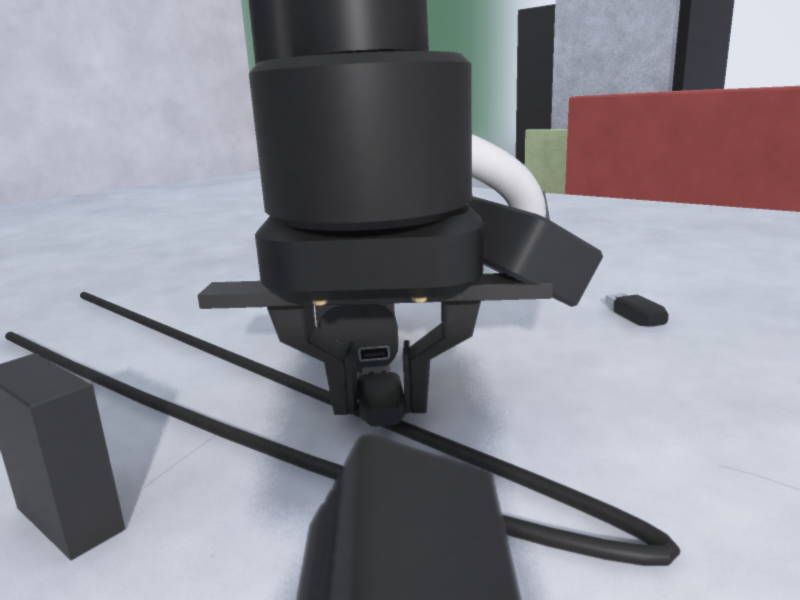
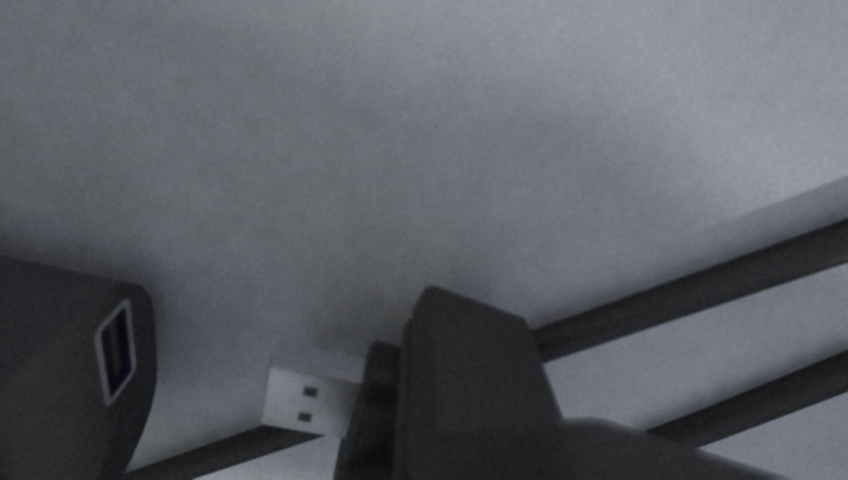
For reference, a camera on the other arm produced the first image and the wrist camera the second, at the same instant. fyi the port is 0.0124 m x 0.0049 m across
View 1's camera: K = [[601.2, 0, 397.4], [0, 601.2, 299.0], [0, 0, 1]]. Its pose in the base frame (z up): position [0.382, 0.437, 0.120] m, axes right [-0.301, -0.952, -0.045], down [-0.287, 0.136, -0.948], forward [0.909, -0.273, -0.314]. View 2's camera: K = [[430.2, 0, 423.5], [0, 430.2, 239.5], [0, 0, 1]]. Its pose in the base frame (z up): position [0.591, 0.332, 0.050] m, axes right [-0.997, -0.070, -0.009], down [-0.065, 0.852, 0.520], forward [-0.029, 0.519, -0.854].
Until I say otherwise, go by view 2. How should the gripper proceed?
It's lined up and straight, so guide it straight in.
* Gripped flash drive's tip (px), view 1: (376, 371)
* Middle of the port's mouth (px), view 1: (374, 353)
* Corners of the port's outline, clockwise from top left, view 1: (360, 349), (387, 347), (388, 357), (361, 359)
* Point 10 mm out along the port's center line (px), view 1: (375, 362)
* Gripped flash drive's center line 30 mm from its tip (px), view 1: (382, 404)
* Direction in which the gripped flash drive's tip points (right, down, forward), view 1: [-0.10, -0.31, 0.95]
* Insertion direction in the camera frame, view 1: [-0.10, -0.31, 0.95]
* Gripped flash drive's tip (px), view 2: (269, 382)
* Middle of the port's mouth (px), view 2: (117, 353)
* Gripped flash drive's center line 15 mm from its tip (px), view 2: (378, 403)
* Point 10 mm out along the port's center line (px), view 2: (197, 368)
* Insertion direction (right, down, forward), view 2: [-0.96, -0.24, -0.13]
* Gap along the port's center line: 19.3 mm
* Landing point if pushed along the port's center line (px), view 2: (117, 354)
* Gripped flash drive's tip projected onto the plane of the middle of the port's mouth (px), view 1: (373, 353)
